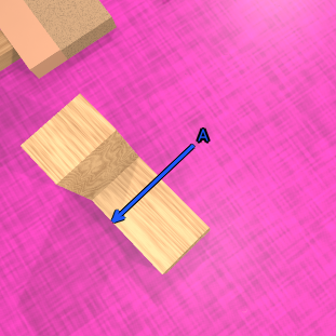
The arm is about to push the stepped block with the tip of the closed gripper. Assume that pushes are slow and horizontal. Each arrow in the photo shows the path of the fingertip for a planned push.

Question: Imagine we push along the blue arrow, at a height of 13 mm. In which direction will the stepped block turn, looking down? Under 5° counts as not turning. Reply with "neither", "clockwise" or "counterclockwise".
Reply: clockwise
